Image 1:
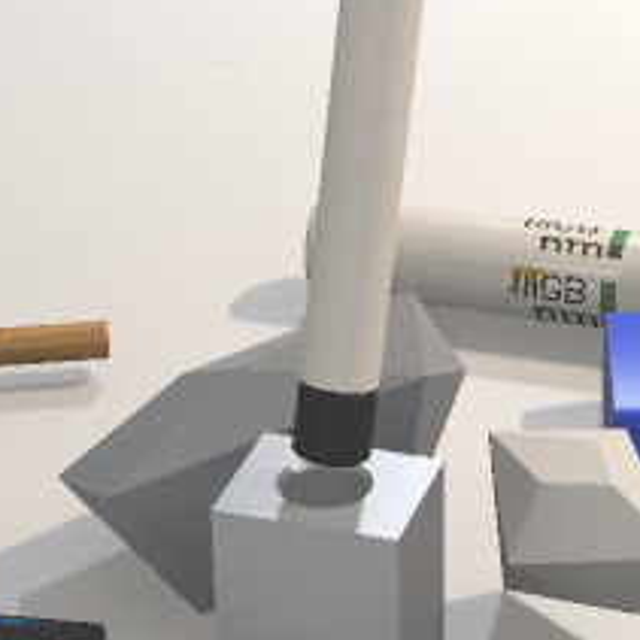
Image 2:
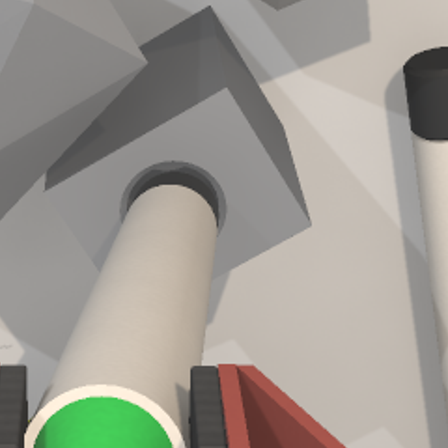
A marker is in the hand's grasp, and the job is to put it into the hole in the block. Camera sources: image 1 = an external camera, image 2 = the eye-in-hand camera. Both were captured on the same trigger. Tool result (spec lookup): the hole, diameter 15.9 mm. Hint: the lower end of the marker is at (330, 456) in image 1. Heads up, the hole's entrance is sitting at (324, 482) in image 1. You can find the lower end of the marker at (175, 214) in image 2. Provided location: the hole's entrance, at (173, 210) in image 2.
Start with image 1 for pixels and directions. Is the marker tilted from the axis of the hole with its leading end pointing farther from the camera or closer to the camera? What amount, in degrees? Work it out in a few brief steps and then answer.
If it were straight, the marker would be seen about 59° from end-on
It's seen about 72° from end-on
Its tail end leans 72 - 59 = 13° farther from the camera, so its leading end points closer to the camera
So: Closer, 13°
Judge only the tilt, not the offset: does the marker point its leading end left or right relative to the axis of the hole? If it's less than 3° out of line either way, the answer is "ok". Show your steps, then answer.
Leading end at (330, 456)
50 mm back along its center line: (359, 194)
If it were straight, that would be at (325, 213)
The difference has a component of 35.5 px right
At about 5.6 px/mm, that's 35.5 / 5.6 = 6.3 mm
Its tail end leans asin(6.3 / 50) = 7° that way, so its leading end points left
So: Left
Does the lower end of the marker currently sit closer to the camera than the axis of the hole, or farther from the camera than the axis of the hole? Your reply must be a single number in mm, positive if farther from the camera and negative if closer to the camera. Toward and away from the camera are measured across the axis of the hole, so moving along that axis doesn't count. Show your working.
Image 1: leading end at (330, 456), hole at (324, 482)
Image 2: leading end at (175, 214), hole at (173, 210)
Let g be the gap along the axis, d the offset away from image 1's camera, and s the offset to the right in image 1
s ≈ 1.3 mm
In image 1 it looks 4.9 mm out along the axis: 0.86 g + 0.52 d = 4.9
In image 2 it looks 0.7 mm out along the axis: 0.4 g - 0.64 d - 0.65 s = 0.7
Solving: g = 5.2 mm, d = 0.8 mm
So: 0.8
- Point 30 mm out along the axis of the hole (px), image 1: (320, 341)
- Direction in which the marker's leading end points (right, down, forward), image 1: [-0.08, 0.96, 0.28]
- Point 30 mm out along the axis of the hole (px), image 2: (180, 289)
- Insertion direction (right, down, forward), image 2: [0.00, -0.42, 0.91]
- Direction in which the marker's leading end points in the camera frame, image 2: [0.09, -0.19, 0.98]
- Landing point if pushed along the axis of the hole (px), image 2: (174, 202)
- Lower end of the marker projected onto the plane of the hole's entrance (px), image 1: (331, 480)
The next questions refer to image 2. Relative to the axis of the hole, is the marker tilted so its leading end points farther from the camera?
Yes
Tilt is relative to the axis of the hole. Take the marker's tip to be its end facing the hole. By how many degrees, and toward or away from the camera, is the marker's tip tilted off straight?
14 degrees, away from the camera.
